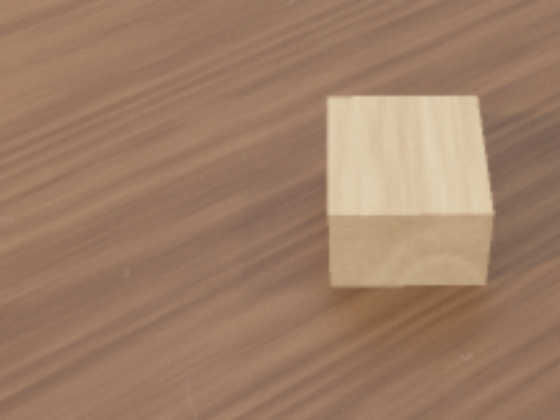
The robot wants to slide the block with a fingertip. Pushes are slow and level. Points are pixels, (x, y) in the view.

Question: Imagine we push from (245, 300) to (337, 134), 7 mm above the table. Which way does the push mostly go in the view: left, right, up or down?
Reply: up

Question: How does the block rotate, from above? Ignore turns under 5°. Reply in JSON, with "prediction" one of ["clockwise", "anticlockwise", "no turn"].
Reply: {"prediction": "clockwise"}
